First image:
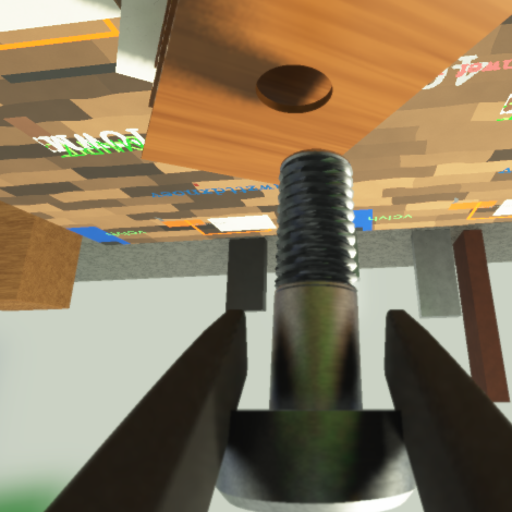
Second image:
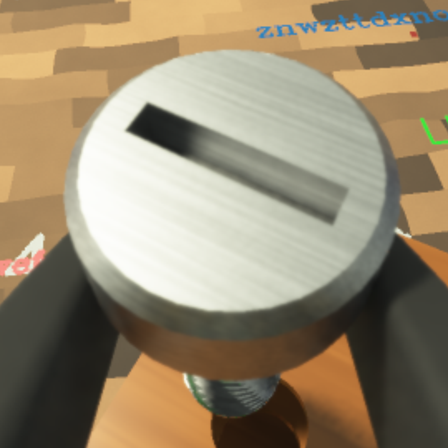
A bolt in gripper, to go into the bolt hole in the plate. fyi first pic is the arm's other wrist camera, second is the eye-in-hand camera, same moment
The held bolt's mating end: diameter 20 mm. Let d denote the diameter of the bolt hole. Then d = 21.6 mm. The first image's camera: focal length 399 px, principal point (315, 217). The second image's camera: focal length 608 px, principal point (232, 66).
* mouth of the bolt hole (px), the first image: (294, 91)
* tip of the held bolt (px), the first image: (315, 168)
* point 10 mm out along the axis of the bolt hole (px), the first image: (294, 122)
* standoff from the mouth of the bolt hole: 22.3 mm
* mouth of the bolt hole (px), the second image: (259, 422)

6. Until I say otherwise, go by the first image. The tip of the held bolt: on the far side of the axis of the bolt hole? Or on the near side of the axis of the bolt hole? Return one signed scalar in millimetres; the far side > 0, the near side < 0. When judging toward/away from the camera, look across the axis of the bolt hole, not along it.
3.3

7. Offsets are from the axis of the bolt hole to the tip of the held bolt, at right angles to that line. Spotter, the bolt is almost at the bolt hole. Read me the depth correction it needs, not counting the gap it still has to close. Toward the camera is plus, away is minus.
+3.3 mm
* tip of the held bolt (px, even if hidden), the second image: (232, 364)
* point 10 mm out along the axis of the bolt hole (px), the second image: (259, 405)

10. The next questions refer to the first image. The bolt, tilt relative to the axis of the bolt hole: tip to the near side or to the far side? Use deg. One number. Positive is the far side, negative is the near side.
6

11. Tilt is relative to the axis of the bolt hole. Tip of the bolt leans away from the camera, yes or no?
Yes
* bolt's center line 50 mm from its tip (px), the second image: (232, 252)
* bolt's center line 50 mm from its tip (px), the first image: (315, 364)
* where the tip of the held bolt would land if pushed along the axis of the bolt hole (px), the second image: (234, 406)
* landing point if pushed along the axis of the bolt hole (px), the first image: (314, 98)

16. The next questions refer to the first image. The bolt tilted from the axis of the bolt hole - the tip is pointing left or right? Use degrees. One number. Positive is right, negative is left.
1

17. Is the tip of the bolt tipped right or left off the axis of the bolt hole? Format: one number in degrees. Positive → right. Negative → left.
1
